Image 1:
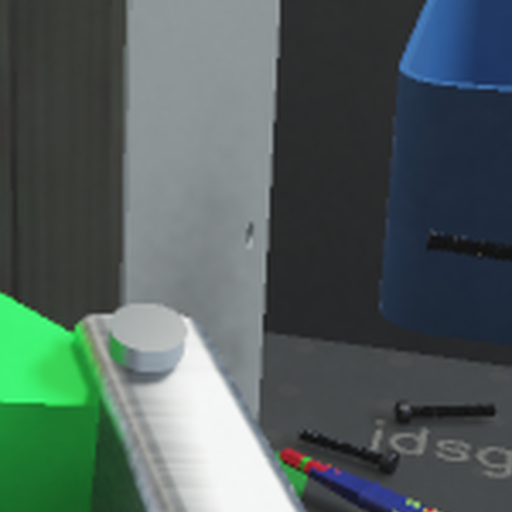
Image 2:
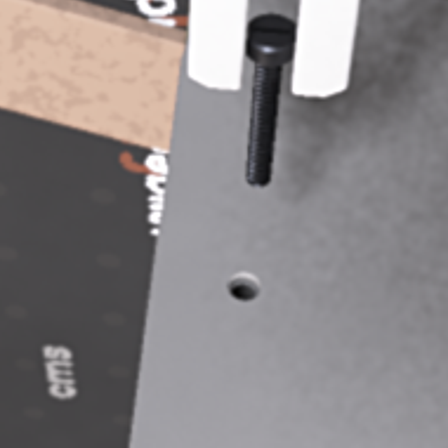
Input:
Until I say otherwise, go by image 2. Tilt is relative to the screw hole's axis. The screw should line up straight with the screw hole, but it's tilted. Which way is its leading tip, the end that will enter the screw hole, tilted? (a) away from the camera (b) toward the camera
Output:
b

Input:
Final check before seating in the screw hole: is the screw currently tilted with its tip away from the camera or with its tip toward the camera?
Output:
It is tilted with its tip 2° toward the camera.

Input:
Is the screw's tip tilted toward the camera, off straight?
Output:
Yes.

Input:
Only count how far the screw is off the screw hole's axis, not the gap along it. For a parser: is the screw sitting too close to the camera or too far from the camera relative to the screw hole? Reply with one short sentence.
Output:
It is too close to the camera.

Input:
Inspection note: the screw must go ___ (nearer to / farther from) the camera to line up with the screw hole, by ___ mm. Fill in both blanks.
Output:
Farther from, 3 mm

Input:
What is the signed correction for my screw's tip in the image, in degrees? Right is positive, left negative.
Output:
-2°
